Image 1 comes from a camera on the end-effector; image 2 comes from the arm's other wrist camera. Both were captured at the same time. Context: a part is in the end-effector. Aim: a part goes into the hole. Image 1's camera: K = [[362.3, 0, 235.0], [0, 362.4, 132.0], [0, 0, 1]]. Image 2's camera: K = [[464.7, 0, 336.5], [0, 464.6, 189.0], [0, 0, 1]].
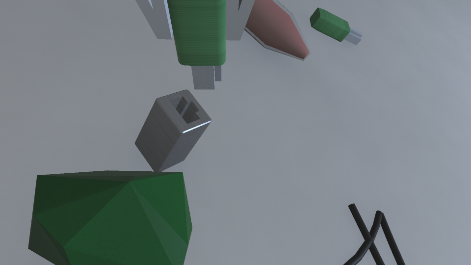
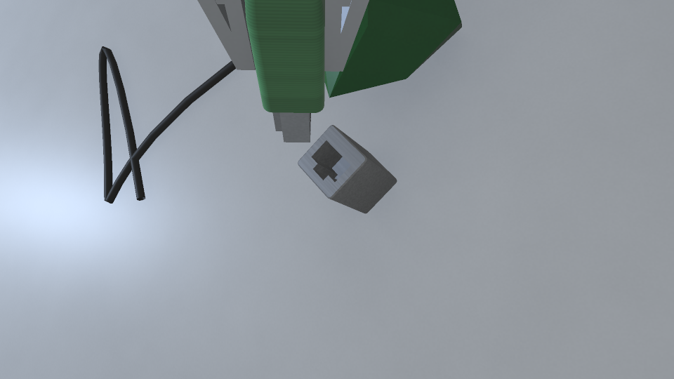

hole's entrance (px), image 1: x=184, y=109
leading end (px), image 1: x=205, y=75
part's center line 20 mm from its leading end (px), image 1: x=201, y=34
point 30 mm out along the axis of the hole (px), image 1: x=218, y=53
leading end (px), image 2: x=297, y=123
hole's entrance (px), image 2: x=330, y=160
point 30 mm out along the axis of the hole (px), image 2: x=278, y=130
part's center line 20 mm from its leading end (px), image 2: x=293, y=72
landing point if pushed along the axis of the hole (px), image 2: x=334, y=147
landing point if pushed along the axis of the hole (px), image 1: x=180, y=116
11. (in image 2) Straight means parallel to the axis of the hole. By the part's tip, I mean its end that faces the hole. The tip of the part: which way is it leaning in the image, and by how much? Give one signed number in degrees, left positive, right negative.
25°
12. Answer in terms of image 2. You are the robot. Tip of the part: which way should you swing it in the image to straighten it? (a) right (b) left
a
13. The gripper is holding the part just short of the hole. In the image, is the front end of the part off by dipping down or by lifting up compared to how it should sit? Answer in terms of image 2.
down
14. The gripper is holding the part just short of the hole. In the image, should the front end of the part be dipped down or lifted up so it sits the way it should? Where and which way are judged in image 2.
up
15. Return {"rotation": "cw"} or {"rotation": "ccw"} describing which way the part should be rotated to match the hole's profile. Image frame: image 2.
{"rotation": "ccw"}
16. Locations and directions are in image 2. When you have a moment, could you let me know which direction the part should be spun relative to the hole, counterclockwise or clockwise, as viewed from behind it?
Counterclockwise
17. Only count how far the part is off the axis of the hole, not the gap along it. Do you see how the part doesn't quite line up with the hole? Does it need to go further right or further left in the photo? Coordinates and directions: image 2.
It needs to go further left.
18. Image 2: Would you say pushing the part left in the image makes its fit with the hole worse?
No
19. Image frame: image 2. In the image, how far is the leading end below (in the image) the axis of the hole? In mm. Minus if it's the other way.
-4
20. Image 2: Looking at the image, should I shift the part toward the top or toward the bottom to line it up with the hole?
Shift it toward the bottom of the image.
